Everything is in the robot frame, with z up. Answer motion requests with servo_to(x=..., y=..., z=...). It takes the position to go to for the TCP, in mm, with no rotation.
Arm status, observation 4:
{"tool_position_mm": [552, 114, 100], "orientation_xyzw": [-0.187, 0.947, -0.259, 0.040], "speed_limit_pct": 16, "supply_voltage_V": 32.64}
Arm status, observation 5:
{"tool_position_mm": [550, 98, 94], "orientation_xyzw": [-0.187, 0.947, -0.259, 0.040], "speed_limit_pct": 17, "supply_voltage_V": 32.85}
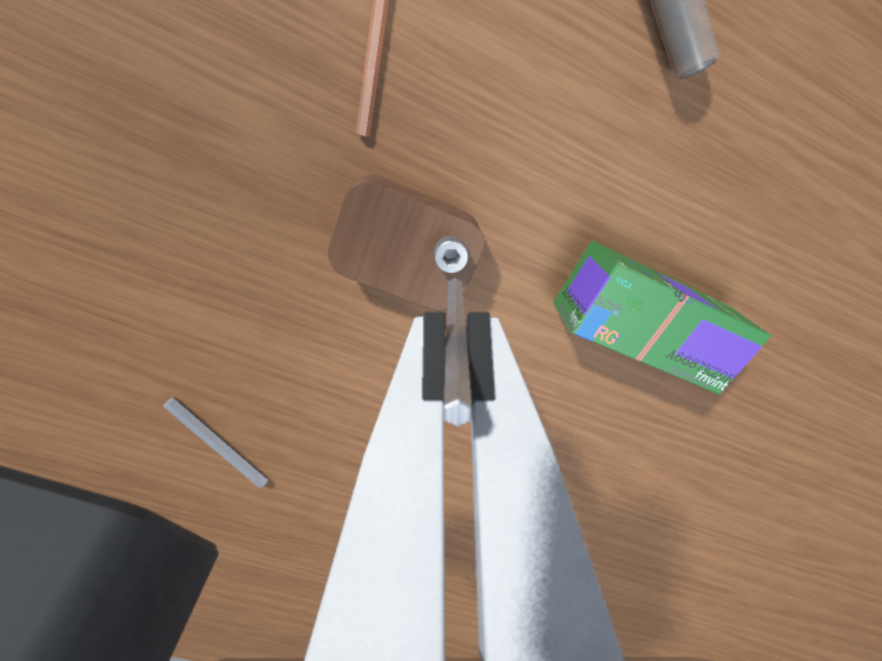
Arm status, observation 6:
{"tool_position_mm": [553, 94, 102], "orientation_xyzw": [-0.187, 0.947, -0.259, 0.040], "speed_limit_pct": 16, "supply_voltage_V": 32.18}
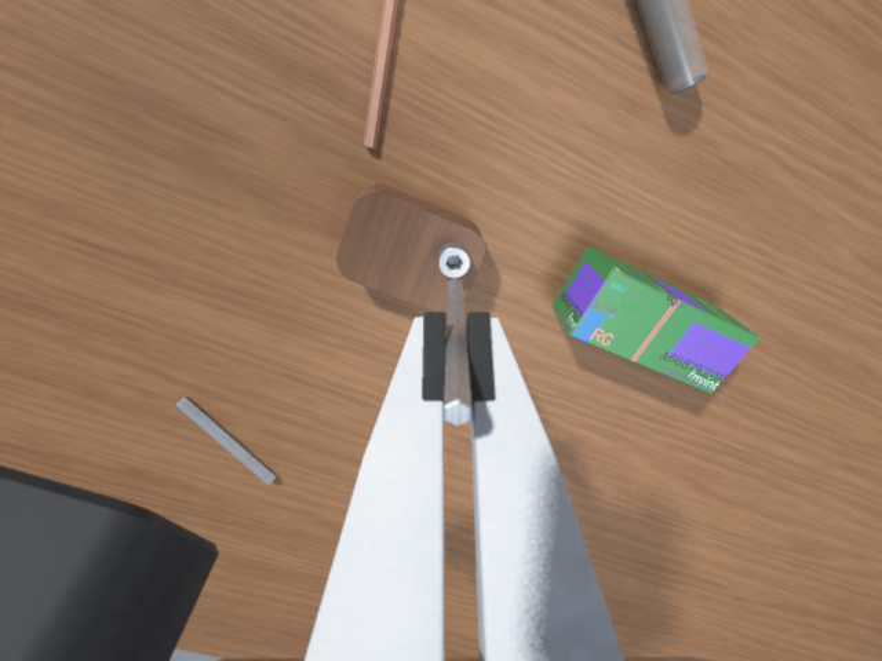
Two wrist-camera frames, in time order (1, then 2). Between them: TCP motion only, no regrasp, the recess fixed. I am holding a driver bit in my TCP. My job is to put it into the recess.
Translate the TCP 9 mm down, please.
servo_to(x=553, y=94, z=93)
